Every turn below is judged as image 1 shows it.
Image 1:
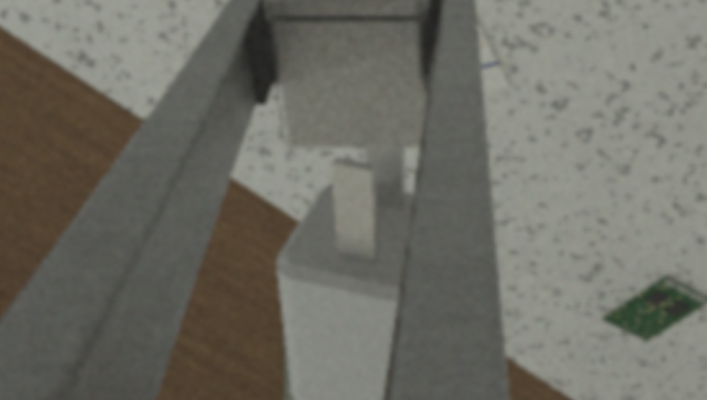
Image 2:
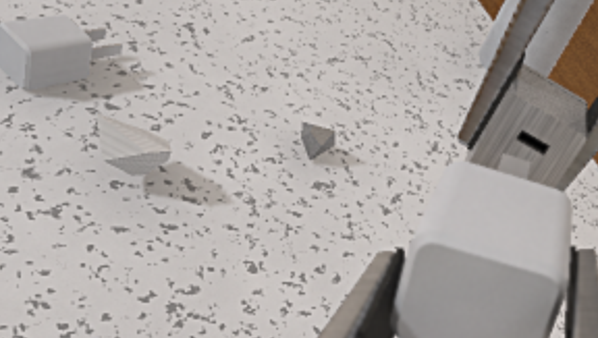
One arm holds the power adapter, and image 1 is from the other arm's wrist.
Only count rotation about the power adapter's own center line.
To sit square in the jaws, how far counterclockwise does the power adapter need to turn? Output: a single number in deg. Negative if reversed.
-20
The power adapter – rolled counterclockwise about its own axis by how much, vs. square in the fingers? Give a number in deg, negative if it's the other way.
20
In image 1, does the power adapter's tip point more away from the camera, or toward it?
Toward
